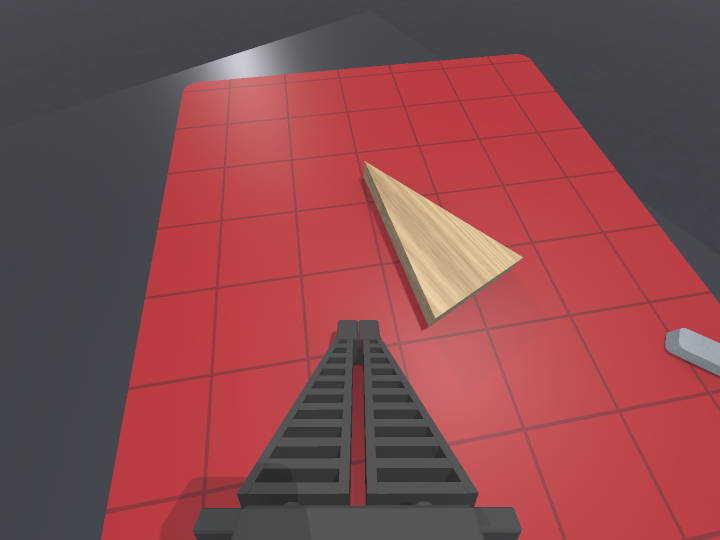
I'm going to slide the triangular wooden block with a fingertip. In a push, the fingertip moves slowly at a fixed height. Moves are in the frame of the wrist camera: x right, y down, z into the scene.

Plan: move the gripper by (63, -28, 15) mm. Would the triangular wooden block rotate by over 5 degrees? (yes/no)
yes

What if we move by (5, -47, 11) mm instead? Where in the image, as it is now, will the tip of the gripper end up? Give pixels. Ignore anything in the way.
(367, 249)
